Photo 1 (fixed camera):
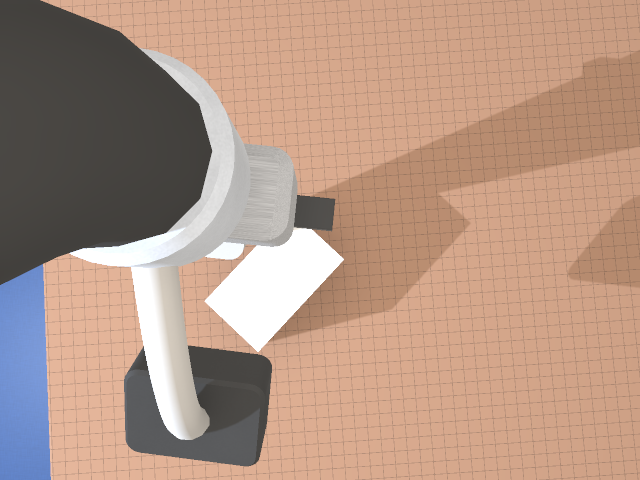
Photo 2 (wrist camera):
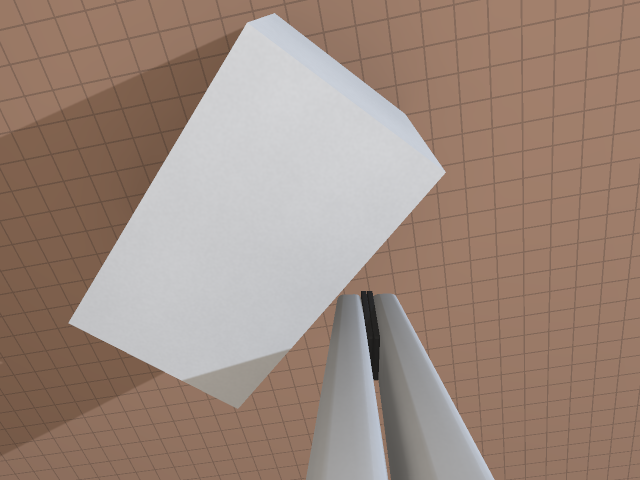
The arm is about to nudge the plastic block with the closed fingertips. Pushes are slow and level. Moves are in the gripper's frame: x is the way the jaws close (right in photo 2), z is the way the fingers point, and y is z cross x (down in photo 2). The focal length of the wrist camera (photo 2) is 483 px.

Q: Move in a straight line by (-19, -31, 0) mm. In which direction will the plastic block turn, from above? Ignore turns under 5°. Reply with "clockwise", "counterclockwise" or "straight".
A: counterclockwise

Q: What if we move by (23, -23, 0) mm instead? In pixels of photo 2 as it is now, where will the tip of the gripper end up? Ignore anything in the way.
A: (461, 231)

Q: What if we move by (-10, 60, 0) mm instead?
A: (332, 462)

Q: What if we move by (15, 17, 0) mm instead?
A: (416, 360)

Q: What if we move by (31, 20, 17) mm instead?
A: (456, 329)

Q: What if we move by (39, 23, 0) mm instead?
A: (499, 374)
